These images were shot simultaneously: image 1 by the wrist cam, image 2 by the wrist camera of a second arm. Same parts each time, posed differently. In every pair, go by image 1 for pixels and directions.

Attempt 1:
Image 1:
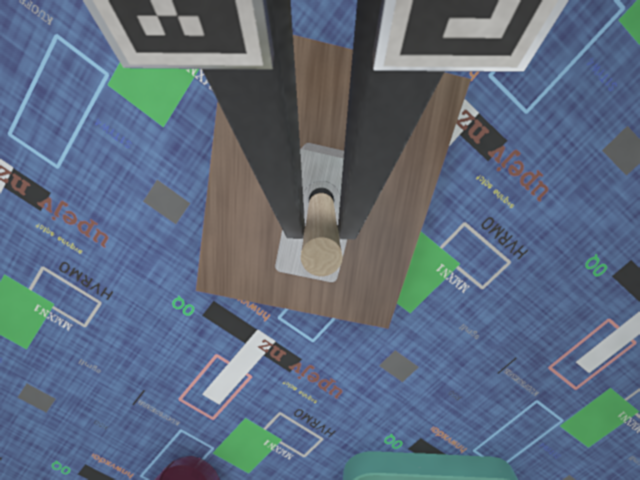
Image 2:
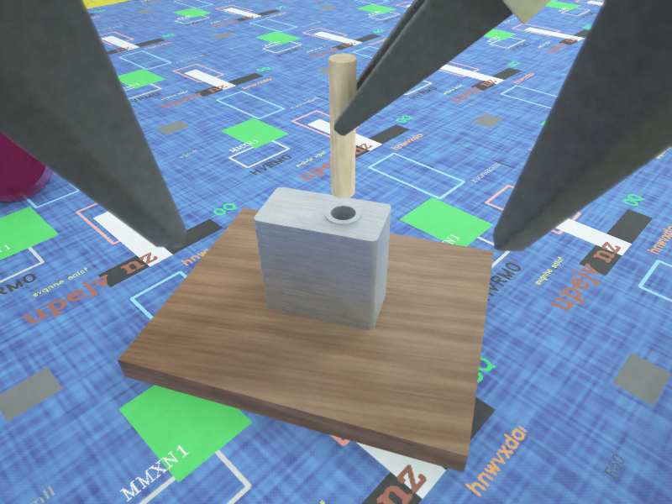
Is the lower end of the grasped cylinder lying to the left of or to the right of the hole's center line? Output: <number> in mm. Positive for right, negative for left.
0
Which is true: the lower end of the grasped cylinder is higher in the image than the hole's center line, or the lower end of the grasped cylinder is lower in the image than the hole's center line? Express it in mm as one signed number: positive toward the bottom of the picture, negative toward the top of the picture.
0
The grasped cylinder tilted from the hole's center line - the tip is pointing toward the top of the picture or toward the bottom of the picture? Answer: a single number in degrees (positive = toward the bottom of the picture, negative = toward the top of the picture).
0
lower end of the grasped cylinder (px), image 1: (321, 206)
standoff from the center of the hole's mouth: 11 mm

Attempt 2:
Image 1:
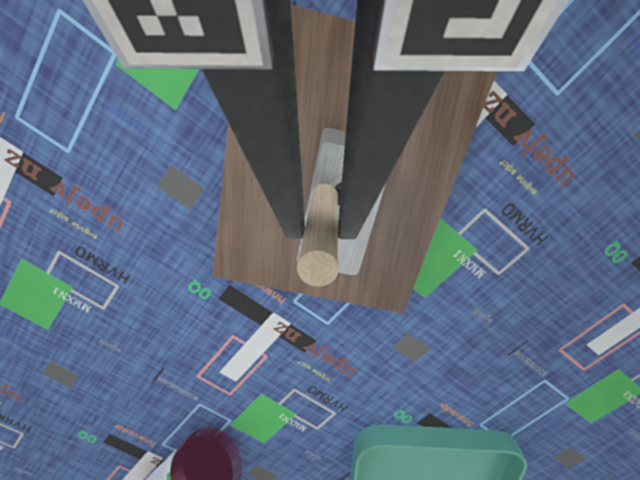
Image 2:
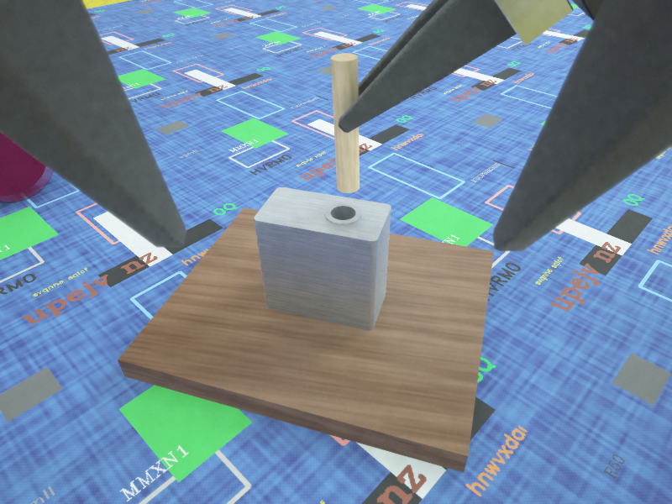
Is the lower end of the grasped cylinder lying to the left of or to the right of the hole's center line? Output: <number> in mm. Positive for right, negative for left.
-9
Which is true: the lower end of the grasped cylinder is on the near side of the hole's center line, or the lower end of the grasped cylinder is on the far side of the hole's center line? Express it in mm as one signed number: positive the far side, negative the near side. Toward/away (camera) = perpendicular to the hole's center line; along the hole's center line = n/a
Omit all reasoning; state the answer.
-3
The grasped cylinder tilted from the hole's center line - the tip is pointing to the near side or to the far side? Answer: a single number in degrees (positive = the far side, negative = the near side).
-1
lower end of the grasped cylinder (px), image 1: (324, 196)
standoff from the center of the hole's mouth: 8 mm

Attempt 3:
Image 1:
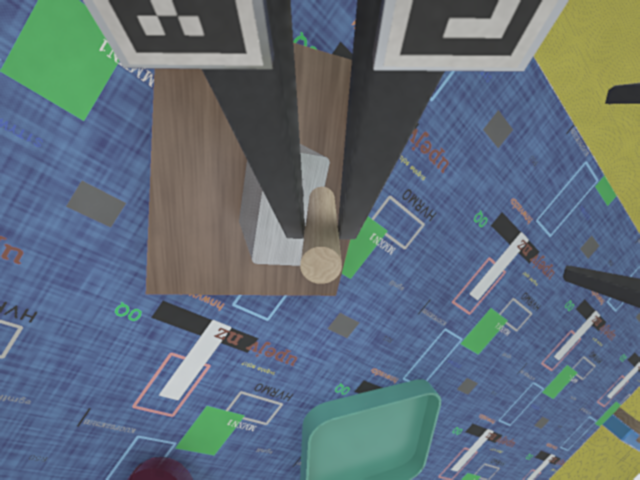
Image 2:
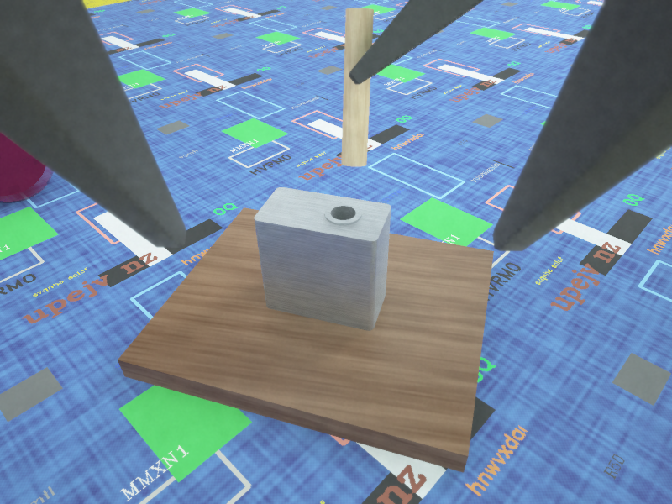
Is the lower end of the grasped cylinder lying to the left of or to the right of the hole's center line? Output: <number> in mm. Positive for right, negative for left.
+5
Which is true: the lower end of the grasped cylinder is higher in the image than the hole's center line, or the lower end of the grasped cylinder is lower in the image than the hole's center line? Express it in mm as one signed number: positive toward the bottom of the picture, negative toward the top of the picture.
-5
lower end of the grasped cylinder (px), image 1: (321, 199)
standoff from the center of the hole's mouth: 28 mm

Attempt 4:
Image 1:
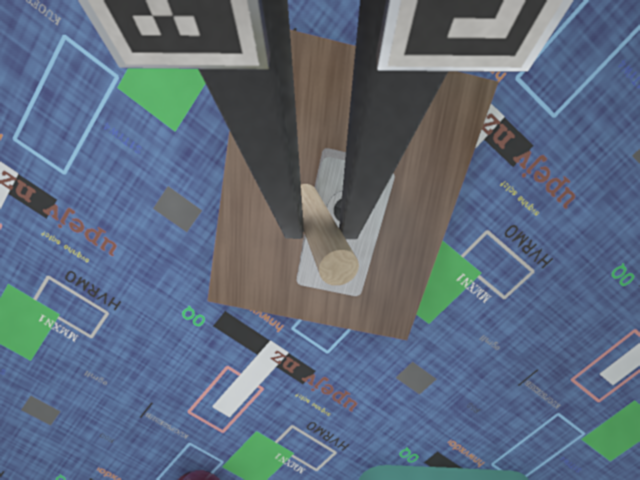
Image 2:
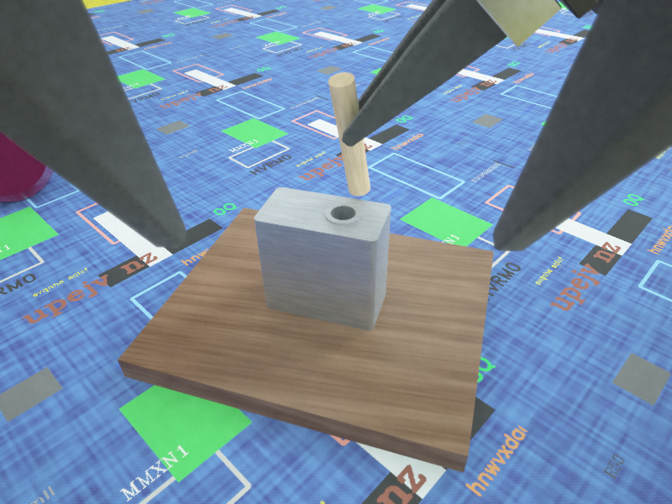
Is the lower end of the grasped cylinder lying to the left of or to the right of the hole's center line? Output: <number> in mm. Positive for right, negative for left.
-18
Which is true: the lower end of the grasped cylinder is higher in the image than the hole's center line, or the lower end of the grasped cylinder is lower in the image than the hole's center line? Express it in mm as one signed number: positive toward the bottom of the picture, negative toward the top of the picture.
-6
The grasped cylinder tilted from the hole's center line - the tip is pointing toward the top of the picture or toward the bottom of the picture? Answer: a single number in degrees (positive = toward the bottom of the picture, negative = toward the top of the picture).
-7
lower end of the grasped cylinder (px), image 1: (304, 196)
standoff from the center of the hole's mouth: 2 mm
